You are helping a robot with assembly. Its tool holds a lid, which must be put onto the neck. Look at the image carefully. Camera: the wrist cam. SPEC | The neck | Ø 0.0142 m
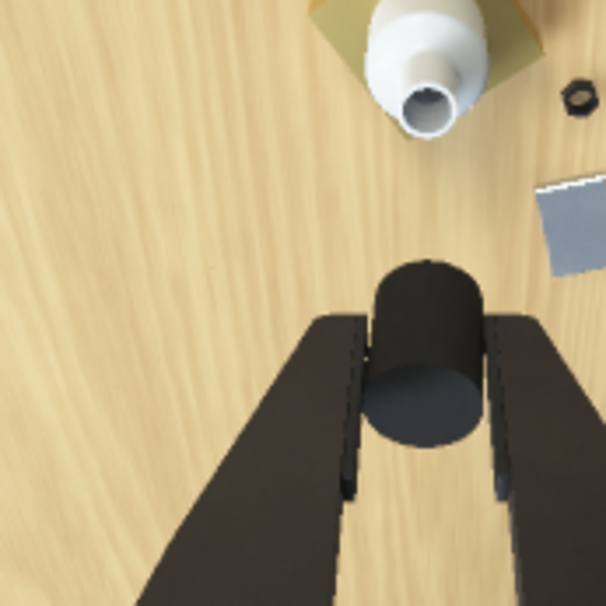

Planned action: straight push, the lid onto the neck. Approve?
No. Tilt the lid's back end 2° right and 3° toward the camera, pivoting on its leading end. Move the lid 7.4 mm toward the camera. Then push it straight on.
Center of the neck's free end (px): (427, 111)
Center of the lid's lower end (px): (429, 301)
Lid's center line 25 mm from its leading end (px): (423, 398)
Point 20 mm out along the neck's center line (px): (427, 153)
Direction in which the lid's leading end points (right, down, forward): [0.04, -0.66, 0.75]
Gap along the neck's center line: 62.8 mm
